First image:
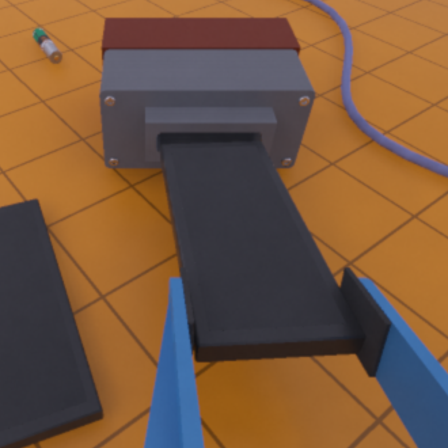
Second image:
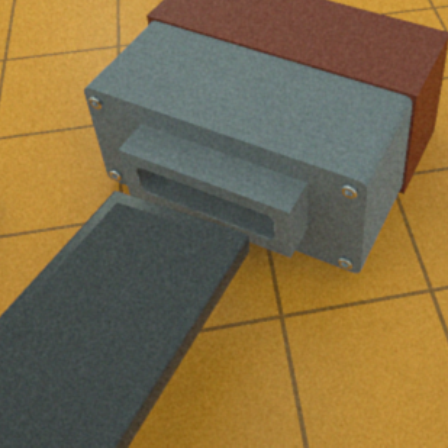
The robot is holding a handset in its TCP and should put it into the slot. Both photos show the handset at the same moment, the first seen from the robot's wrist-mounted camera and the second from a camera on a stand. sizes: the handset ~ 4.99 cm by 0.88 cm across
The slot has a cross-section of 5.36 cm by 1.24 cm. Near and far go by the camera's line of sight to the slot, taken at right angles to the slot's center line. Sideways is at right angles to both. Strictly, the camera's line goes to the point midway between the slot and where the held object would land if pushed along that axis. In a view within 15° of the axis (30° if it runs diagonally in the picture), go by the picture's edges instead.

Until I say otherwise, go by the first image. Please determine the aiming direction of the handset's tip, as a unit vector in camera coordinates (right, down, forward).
[-0.06, -0.63, 0.77]
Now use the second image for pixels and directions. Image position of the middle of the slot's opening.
(203, 203)
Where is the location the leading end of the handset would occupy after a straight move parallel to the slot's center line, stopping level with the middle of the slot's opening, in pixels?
(200, 193)
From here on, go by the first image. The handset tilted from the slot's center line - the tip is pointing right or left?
Left
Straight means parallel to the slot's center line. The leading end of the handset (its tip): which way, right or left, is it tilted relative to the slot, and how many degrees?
Left, 5°
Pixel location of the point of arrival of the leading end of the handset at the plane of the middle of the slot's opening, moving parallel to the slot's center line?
(208, 135)
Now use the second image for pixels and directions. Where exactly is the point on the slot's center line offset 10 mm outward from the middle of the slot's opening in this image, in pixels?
(188, 224)
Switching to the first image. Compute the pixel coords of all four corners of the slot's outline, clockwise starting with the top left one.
(157, 132), (262, 132), (258, 152), (156, 152)
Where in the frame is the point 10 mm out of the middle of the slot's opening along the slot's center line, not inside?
(210, 154)
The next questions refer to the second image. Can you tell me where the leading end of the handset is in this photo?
(180, 220)
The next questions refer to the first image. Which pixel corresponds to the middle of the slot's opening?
(208, 142)
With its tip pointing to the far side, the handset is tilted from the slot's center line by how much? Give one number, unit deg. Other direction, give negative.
8
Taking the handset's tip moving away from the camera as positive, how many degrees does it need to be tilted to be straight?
-8°
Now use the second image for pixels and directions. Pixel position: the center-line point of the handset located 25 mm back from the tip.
(139, 274)
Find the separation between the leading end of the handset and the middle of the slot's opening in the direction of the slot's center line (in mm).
12.4
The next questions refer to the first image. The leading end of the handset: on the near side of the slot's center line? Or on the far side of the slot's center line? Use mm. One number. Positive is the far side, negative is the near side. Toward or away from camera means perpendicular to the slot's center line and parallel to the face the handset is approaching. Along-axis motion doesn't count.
-4.8
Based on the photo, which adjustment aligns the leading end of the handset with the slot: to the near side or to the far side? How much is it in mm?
4.8 mm to the far side
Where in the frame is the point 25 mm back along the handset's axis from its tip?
(220, 177)
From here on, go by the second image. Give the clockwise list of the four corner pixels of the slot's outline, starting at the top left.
(135, 166), (273, 218), (274, 241), (141, 189)
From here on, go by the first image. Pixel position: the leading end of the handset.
(210, 150)
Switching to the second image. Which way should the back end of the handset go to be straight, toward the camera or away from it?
Away from the camera, by 9°.
